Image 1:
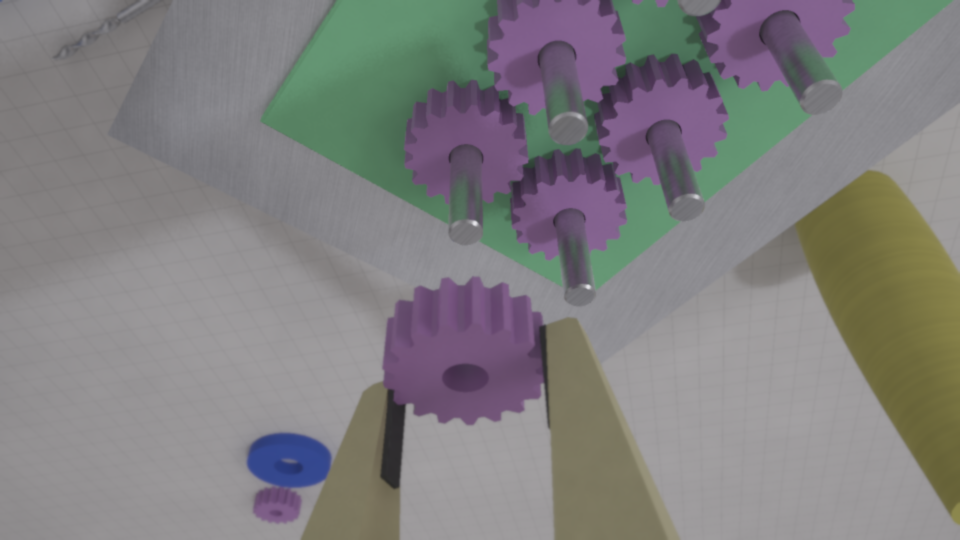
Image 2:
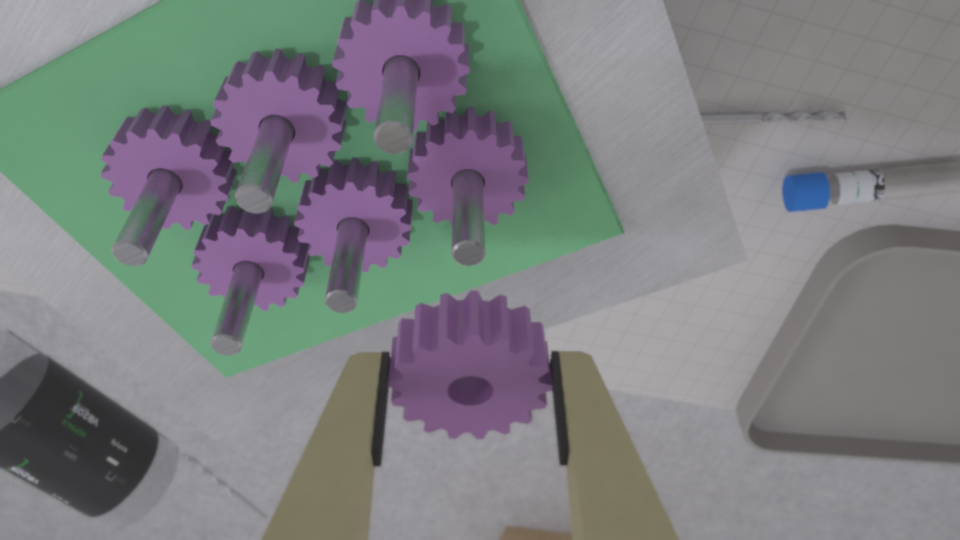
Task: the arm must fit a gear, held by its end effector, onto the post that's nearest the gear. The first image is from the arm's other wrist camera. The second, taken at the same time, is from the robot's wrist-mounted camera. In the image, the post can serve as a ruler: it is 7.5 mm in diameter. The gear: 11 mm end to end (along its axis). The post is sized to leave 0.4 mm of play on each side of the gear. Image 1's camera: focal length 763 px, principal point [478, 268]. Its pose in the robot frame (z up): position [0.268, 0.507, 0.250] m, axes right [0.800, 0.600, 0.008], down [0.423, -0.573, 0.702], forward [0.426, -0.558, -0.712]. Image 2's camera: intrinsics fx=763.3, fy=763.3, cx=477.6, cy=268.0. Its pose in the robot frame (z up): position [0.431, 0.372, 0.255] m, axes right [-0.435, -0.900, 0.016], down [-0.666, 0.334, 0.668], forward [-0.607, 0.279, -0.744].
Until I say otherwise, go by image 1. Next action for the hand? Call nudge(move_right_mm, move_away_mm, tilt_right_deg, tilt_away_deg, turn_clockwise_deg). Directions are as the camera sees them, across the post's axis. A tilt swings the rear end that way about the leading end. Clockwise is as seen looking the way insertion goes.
nudge(-0.1, -0.2, 0, 0, 0)
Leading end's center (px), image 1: [465, 331]
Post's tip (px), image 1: [465, 234]
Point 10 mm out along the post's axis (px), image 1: [465, 267]
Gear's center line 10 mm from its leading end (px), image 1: [465, 374]
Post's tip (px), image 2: [468, 254]
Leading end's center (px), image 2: [469, 346]
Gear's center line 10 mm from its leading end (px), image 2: [470, 387]
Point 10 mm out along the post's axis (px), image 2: [469, 286]
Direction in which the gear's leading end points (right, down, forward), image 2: [-0.02, -0.67, 0.74]
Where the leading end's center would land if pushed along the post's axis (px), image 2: [468, 254]
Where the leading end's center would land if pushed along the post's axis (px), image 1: [466, 234]

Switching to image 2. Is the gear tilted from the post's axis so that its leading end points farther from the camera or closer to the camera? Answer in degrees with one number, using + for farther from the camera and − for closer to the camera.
0
